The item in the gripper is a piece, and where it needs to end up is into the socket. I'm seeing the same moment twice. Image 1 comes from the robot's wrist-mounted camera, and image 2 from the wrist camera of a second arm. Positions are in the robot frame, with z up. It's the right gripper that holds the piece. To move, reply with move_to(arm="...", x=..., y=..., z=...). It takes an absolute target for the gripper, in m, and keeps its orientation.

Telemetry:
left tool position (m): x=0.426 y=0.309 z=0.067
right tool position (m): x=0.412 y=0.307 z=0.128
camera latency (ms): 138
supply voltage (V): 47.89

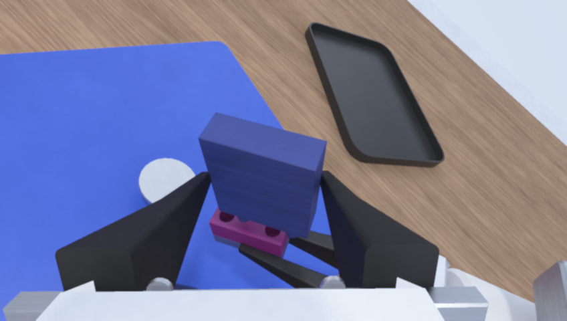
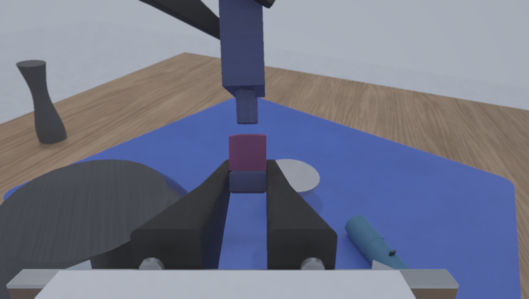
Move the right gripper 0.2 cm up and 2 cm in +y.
move_to(arm="right", x=0.412, y=0.327, z=0.130)
